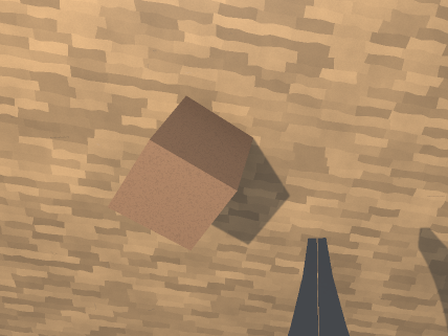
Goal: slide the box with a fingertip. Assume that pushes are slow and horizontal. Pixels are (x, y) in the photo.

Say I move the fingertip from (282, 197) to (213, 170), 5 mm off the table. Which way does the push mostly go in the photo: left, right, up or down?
left

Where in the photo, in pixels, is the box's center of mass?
(188, 168)

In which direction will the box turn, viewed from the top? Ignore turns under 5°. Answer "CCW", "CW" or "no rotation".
CW
